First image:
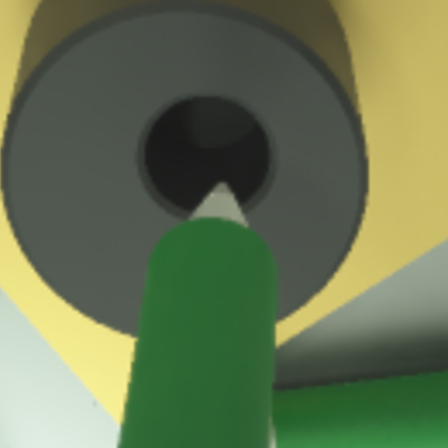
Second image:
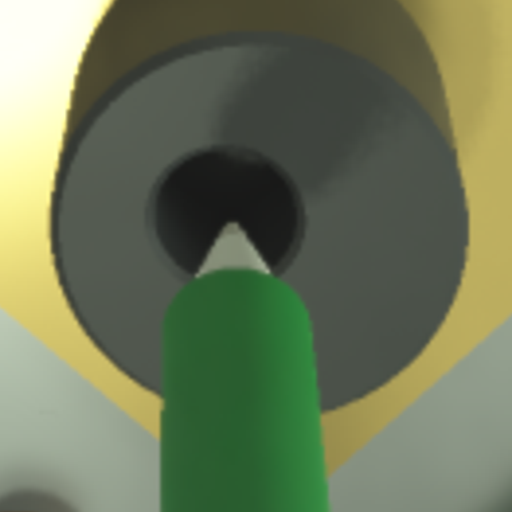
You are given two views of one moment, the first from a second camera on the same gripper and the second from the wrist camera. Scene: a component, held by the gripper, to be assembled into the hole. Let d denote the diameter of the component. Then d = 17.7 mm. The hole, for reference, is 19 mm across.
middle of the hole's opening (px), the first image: (207, 159)
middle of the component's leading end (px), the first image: (222, 188)
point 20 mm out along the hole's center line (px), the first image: (207, 212)
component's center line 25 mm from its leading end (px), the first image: (214, 264)
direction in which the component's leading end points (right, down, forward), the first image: [-0.01, -0.55, 0.83]
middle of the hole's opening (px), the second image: (225, 221)
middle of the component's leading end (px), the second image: (231, 229)
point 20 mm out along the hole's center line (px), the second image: (223, 283)
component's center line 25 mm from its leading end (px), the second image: (236, 319)
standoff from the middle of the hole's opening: 8 mm
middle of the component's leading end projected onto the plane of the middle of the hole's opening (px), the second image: (232, 204)
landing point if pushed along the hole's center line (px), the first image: (222, 167)
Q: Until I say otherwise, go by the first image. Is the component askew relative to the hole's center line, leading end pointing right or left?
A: right
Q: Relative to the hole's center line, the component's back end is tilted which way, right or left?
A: left
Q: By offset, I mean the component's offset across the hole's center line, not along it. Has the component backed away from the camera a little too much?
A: Yes
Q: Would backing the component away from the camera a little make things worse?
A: Yes
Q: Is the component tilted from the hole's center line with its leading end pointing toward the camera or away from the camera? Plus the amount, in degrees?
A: toward, 1°
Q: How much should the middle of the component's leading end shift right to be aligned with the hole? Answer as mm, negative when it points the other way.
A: -2
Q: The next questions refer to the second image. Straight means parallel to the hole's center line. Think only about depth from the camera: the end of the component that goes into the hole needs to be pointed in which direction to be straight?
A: Away from the camera
